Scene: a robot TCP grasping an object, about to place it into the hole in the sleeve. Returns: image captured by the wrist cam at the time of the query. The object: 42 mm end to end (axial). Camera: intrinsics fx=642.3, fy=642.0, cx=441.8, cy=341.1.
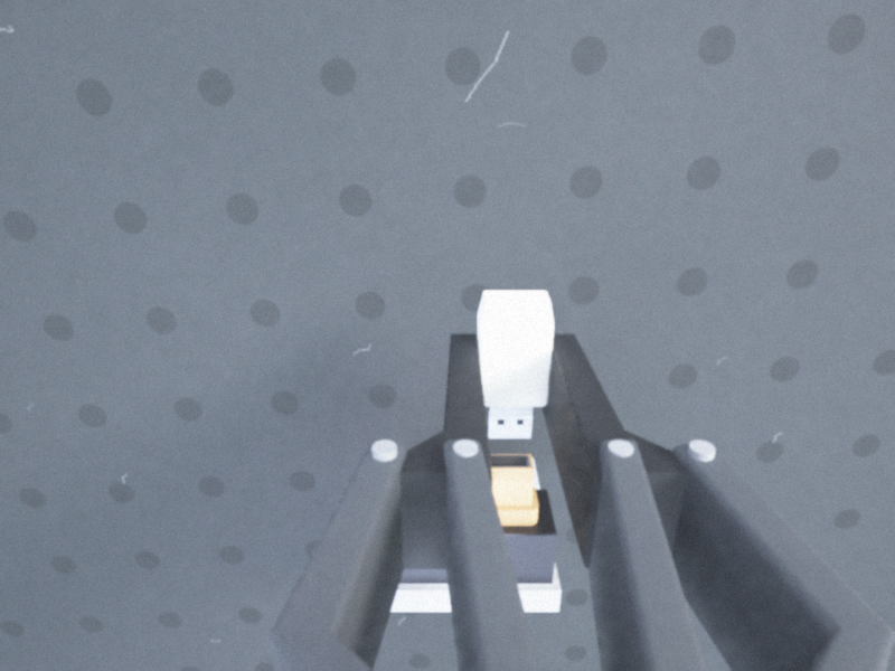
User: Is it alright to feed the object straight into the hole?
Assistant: Yes. It's lined up and straight, so slide it straight in.
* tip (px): (508, 434)
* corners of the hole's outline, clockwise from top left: (483, 455), (527, 455), (529, 466), (484, 466)
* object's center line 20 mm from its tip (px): (512, 372)
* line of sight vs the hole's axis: 53 degrees
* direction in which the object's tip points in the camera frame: [0.00, 0.89, 0.45]
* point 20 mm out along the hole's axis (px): (509, 401)
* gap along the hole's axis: 9 mm
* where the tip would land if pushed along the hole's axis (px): (507, 461)
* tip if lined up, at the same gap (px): (507, 434)
